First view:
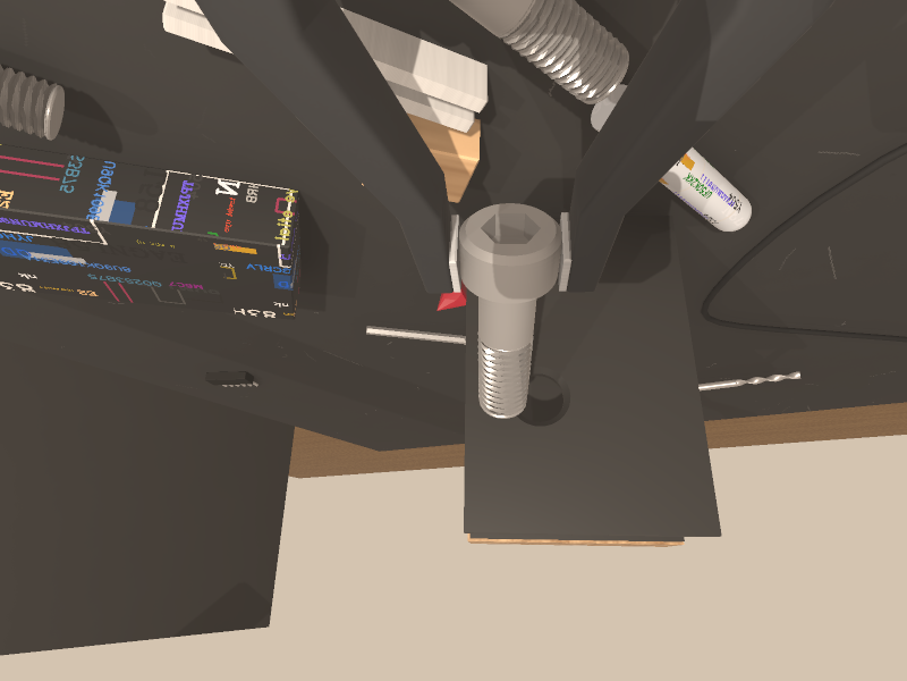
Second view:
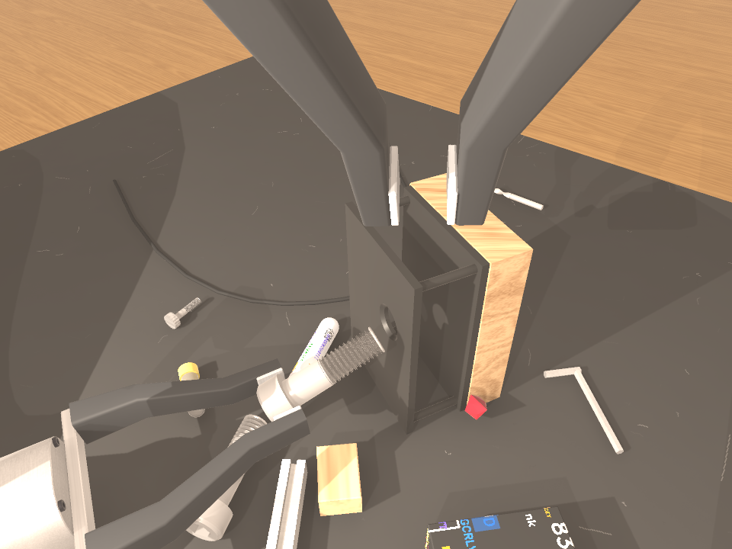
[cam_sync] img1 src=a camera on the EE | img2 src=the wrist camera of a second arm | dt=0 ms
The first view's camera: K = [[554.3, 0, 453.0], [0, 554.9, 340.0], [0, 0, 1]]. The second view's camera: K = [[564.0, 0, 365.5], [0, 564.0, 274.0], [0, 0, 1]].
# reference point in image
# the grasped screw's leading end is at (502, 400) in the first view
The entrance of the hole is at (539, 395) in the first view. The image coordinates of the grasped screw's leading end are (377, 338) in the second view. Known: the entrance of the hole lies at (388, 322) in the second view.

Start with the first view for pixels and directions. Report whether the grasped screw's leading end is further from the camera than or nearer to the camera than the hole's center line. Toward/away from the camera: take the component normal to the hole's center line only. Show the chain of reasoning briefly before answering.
The first view: tip at (502, 400), hole at (539, 395)
The second view: tip at (377, 338), hole at (388, 322)
Let g be the gap along the axis, d the offset away from the first view's camera, and s the offset to the right in the first view
s ≈ -11.9 mm
In the first view it looks -4.1 mm out along the axis: 0.29 g + 0.95 d + 0.1 s = -4.1
In the second view it looks 8.1 mm out along the axis: 0.95 g + 0.27 d + 0.17 s = 8.1
Solving: g = 12.6 mm, d = -6.9 mm
=> Nearer
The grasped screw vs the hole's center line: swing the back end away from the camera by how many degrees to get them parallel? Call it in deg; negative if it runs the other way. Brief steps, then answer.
Tip at (502, 400)
50 mm back along its center line: (508, 282)
If it were straight, that would be at (503, 343)
The difference has a component of 67.1 px further from the camera
At about 3.62 px/mm, that's 67.1 / 3.62 = 18.5 mm
Its back end leans asin(18.5 / 50) = 22° that way, so its tip points nearer to the camera
=> -22
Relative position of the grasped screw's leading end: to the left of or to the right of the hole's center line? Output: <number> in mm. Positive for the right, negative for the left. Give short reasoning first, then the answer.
Tip at (502, 400), hole at (539, 395)
Gap along the axis ≈ 12.7 mm
Pushed straight in, it lands at (502, 410)
Its miss has a component of 34.5 px to the left
Scale that way ≈ 2.9 px/mm
Offset = 34.5 / 2.9 = 11.9 mm
=> -11.9
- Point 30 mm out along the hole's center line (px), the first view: (545, 367)
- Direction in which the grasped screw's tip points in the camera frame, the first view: [0.04, 0.69, 0.72]
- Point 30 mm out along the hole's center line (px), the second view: (337, 340)
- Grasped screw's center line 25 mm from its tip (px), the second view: (336, 364)
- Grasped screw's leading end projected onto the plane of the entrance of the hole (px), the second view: (399, 331)
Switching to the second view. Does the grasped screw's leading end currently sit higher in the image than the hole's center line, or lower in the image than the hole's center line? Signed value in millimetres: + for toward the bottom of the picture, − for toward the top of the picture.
6.4
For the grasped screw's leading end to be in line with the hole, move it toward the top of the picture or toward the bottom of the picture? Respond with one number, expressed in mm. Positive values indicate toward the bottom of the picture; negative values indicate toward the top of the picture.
-6.4
